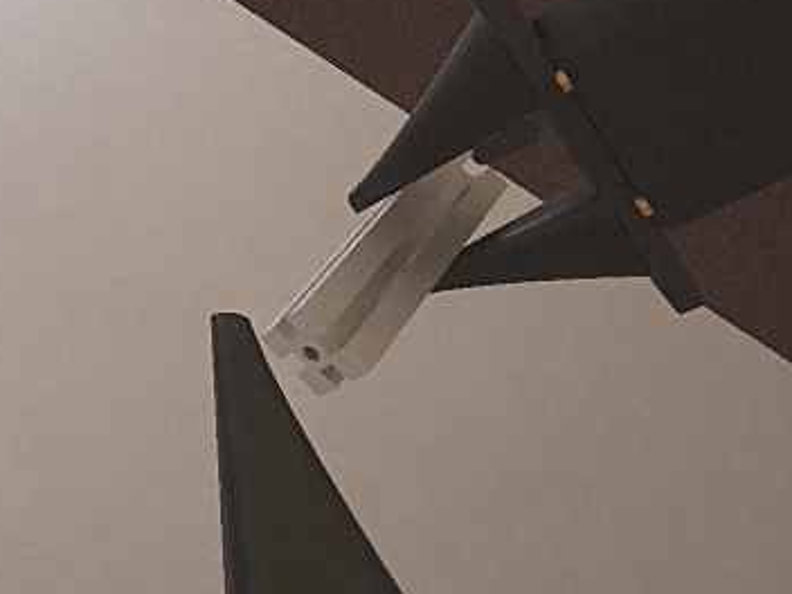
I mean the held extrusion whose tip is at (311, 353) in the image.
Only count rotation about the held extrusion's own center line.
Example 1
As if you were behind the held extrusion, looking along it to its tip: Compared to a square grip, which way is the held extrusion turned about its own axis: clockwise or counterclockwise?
clockwise
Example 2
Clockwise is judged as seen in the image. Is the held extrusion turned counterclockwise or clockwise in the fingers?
counterclockwise
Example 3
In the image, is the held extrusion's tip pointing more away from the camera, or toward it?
toward
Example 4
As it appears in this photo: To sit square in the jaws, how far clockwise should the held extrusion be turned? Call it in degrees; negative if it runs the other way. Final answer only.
16
